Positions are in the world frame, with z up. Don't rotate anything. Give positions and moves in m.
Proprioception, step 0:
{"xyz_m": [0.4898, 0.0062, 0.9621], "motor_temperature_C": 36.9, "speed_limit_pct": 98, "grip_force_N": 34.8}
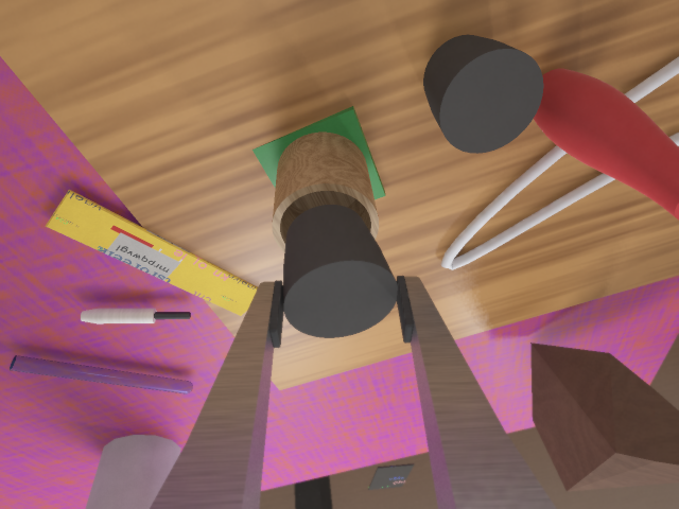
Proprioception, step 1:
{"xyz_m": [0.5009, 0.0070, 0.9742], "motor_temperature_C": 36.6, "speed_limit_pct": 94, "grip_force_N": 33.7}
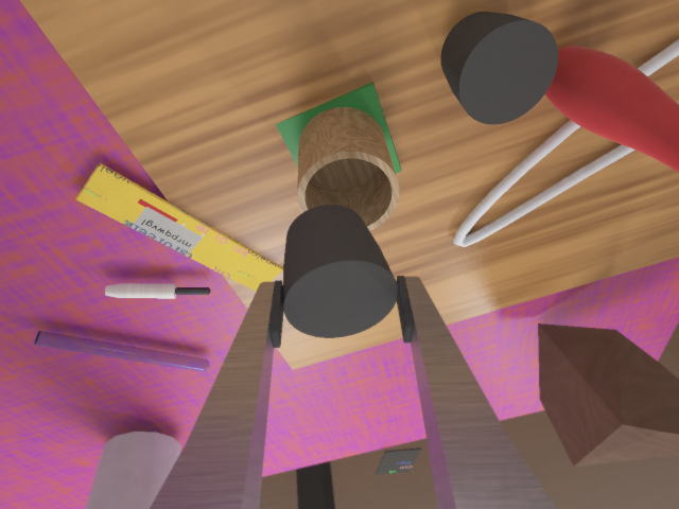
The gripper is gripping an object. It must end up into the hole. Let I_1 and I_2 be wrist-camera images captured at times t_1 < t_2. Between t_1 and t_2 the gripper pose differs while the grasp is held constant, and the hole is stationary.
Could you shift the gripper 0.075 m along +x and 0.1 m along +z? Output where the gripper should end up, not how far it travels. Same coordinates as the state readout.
[0.5759, 0.0070, 1.0742]
